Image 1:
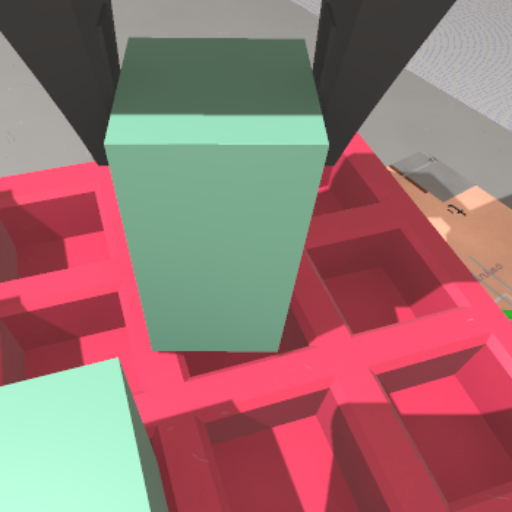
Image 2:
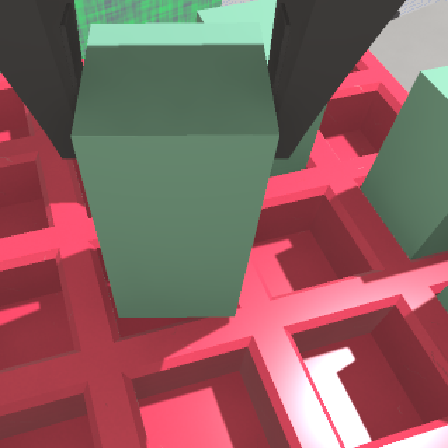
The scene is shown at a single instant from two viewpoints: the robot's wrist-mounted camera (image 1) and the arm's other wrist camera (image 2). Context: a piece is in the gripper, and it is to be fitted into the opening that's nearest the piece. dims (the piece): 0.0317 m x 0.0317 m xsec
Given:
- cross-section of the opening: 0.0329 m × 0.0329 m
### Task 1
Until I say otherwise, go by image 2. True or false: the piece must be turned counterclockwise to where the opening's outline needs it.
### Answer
True
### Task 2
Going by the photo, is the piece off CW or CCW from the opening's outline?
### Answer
It's off 16.8° CW.
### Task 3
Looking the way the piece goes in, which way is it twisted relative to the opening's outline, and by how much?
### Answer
Clockwise, 16.8°
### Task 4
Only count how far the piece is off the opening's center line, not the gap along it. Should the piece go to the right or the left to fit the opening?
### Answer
It should go to the left.
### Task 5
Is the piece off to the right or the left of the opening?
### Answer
It's off to the right.
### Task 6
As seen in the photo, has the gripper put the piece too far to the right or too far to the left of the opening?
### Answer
It has put it too far to the right.
